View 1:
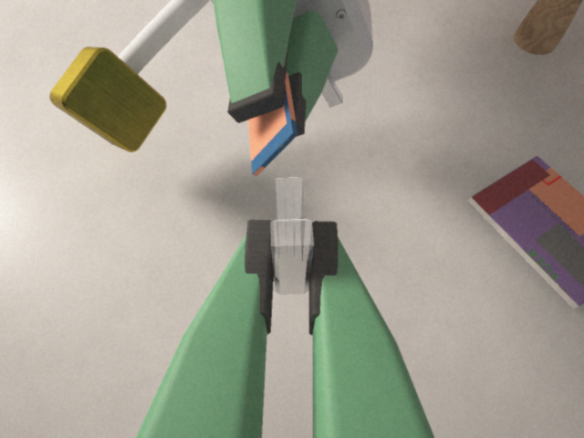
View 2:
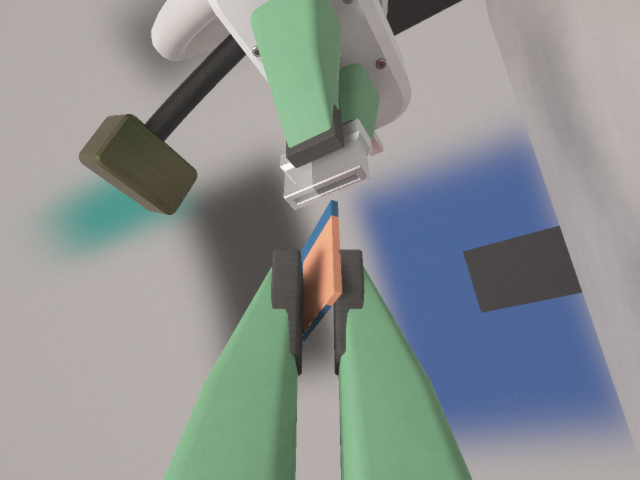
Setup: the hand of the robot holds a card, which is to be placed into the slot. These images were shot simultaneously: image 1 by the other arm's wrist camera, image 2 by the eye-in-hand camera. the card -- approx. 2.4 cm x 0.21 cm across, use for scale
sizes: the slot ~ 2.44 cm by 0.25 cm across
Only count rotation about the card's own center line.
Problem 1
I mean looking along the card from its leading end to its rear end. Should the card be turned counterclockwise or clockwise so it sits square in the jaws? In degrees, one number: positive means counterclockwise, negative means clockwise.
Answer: -23
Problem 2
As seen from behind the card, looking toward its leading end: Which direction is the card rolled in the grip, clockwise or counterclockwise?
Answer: clockwise
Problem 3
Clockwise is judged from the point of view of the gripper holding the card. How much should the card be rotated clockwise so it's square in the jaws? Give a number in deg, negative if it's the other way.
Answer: -23
